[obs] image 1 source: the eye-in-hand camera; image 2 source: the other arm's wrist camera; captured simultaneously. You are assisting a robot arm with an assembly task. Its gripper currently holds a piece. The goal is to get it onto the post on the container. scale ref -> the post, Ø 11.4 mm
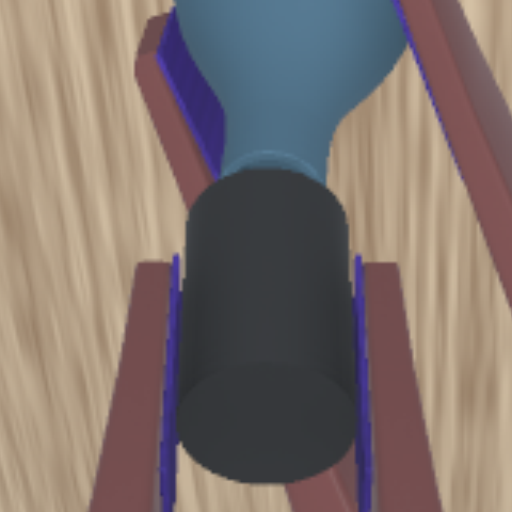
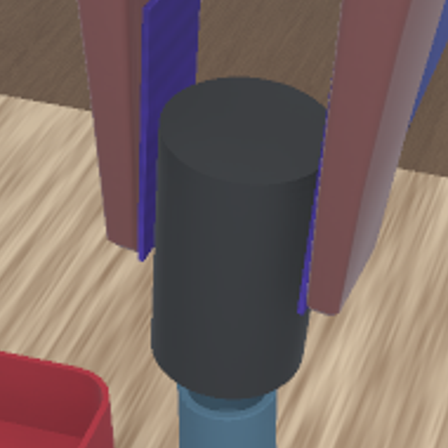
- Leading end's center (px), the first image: x=267, y=228
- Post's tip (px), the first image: x=271, y=194
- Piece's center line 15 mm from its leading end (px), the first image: x=267, y=330
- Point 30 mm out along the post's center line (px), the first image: x=245, y=399
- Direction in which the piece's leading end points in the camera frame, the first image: [0.00, -0.70, 0.72]
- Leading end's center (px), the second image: x=227, y=346
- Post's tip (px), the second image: x=227, y=383
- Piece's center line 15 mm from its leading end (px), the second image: x=238, y=237
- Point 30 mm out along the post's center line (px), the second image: x=226, y=153
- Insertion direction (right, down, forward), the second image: [0.00, 0.63, 0.77]
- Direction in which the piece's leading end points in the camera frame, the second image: [-0.08, 0.61, 0.79]
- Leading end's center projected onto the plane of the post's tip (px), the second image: x=227, y=383
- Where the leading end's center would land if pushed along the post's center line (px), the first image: x=271, y=194
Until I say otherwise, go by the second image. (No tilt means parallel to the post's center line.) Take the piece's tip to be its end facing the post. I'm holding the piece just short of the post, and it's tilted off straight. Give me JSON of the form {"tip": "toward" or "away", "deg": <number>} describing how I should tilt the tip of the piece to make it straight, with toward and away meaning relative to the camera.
{"tip": "toward", "deg": 2}
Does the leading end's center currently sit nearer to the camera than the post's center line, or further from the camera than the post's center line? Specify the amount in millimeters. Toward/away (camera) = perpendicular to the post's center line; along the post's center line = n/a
0.0 mm
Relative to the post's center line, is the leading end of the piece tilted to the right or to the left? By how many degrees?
4° left
